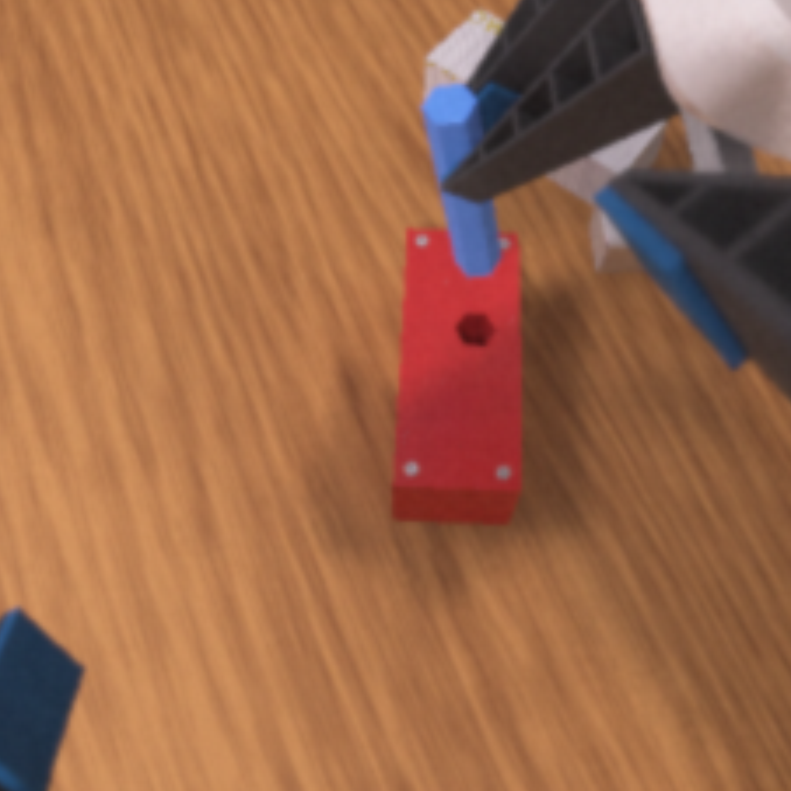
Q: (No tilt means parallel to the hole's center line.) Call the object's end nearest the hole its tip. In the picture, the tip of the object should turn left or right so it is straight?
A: left

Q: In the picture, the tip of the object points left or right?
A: right

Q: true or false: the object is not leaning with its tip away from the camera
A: false

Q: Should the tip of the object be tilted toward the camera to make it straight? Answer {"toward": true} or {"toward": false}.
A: {"toward": true}

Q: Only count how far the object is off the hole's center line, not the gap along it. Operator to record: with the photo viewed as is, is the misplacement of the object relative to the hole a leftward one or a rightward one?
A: Leftward

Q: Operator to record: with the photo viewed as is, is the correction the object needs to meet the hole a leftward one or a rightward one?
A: Rightward

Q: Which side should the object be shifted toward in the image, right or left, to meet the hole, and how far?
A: Right, 2.4 mm
